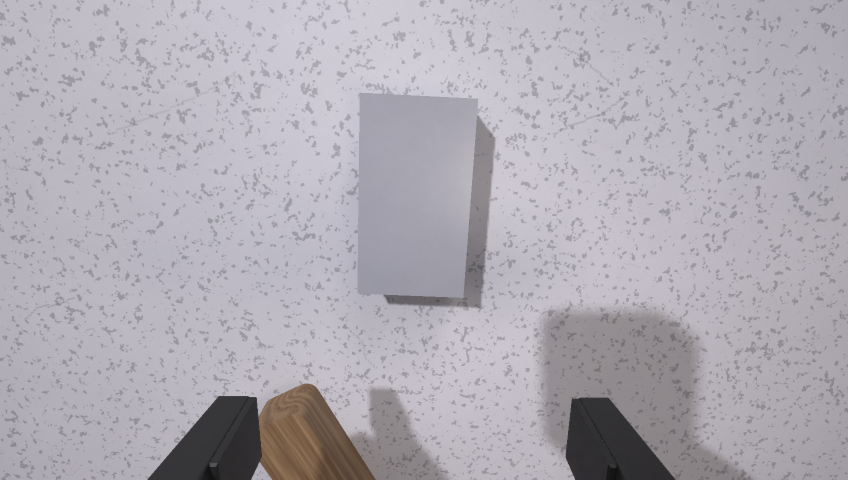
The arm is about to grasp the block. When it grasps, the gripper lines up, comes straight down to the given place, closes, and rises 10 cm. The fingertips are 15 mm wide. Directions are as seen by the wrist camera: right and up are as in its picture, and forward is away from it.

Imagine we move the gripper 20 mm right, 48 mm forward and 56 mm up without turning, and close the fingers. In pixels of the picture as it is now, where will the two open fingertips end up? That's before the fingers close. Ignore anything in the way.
(374, 192) and (581, 195)

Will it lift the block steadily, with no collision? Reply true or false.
false
